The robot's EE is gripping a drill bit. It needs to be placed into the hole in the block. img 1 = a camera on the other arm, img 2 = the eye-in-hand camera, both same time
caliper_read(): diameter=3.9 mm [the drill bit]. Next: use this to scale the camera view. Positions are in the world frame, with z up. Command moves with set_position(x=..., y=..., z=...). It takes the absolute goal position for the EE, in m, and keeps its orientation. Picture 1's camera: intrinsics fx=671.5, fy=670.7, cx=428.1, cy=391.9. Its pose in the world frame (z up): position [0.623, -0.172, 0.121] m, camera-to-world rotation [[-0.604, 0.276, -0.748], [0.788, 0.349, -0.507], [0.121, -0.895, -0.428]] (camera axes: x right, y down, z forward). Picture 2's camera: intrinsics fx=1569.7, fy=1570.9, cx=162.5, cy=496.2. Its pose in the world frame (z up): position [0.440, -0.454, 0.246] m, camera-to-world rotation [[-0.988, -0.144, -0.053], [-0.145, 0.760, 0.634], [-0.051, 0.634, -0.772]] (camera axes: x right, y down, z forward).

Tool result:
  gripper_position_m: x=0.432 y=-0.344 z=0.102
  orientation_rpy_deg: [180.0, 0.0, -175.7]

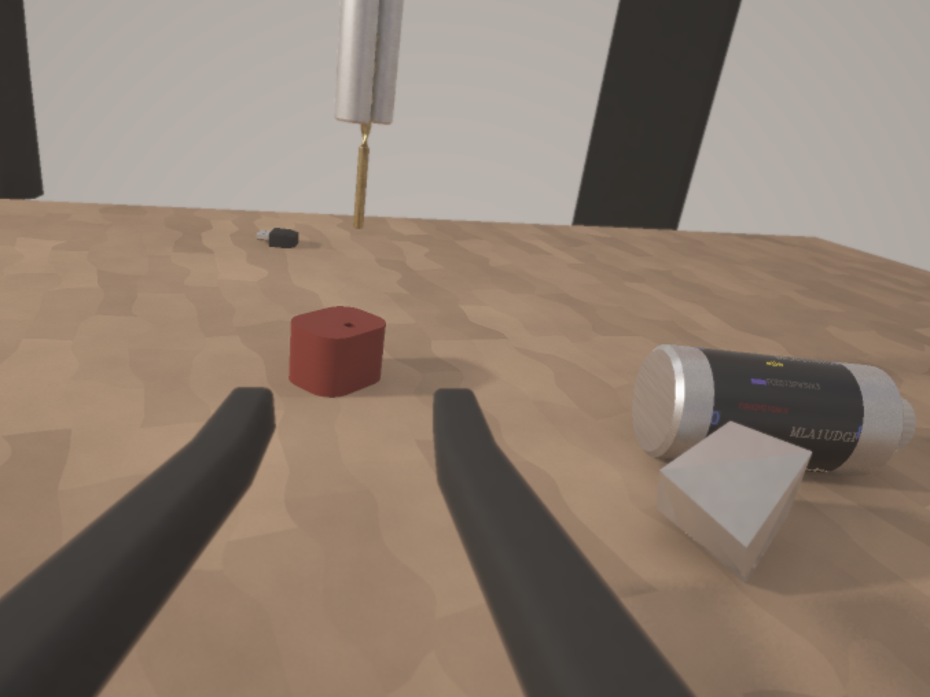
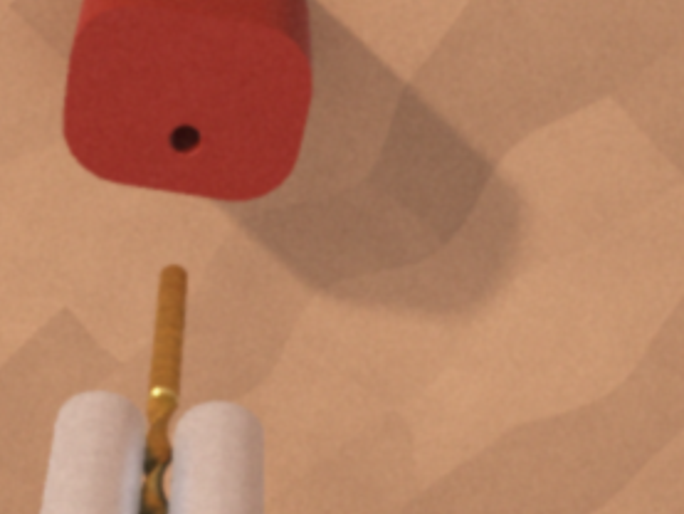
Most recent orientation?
[180.0, 0.0, -175.7]
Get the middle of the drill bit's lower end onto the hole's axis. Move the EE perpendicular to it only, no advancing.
set_position(x=0.432, y=-0.344, z=0.102)
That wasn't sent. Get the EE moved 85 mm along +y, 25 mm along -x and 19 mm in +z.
set_position(x=0.407, y=-0.259, z=0.121)
